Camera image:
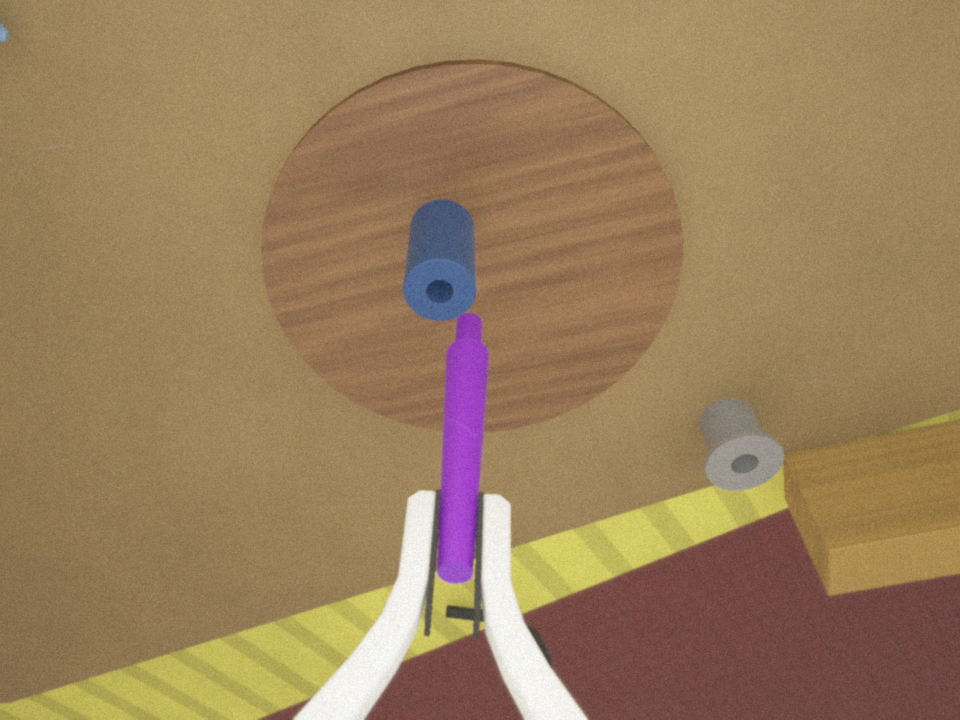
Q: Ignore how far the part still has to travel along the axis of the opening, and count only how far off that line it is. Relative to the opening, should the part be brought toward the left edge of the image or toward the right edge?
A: It should be brought toward the left edge.
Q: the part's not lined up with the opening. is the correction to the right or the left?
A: to the left
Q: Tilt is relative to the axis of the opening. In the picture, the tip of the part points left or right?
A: right
